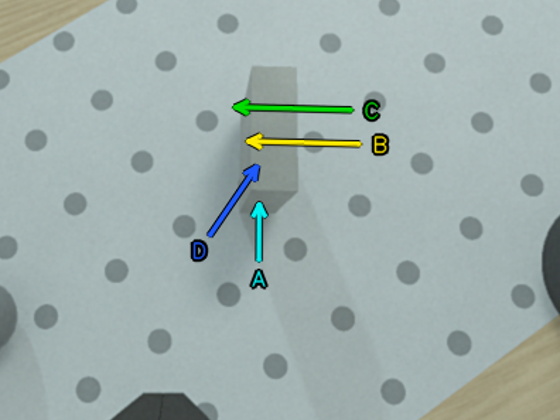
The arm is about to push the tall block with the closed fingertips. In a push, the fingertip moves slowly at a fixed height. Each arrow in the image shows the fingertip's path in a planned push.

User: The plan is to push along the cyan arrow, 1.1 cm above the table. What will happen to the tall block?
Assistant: It slides along with almost no turn.

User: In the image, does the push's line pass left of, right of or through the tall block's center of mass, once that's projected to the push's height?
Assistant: Through it

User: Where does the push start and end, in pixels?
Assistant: From (258, 260) to (259, 204)
